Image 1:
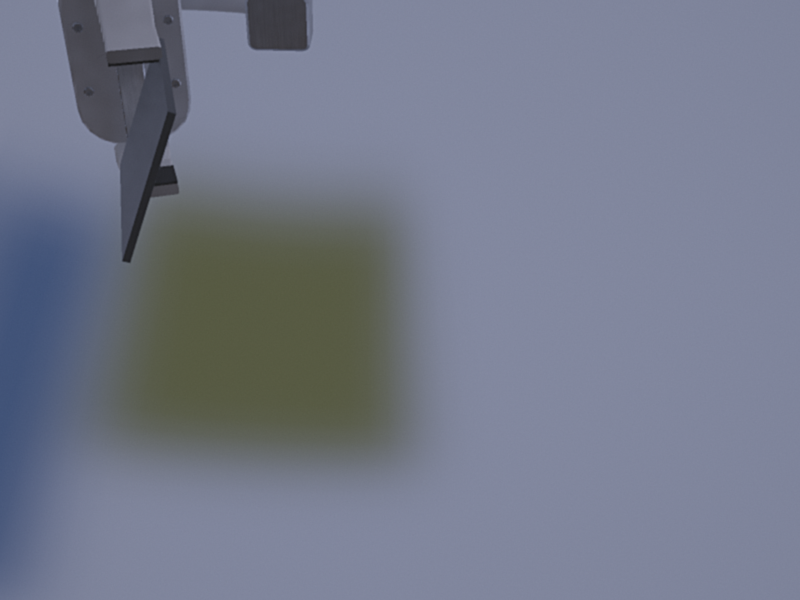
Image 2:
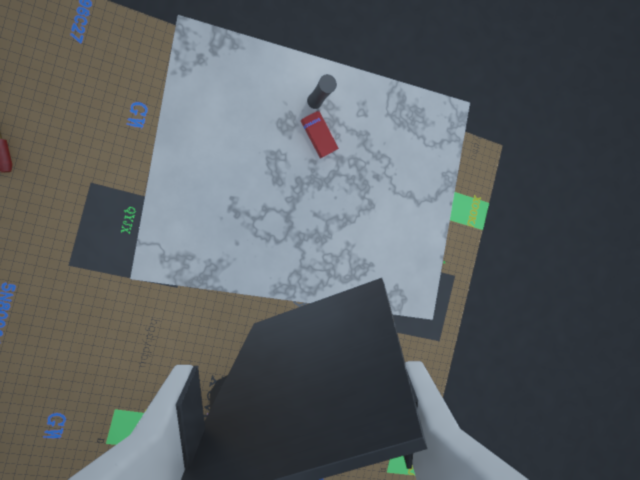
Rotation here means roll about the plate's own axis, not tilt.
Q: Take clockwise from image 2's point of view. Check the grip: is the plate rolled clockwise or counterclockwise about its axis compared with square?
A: Counterclockwise
